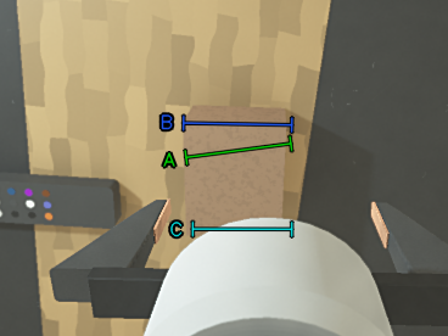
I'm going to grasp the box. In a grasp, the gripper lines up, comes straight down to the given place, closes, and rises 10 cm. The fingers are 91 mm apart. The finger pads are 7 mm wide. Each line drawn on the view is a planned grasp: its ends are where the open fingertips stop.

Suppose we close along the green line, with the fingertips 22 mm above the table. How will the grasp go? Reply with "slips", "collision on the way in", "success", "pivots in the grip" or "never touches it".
success
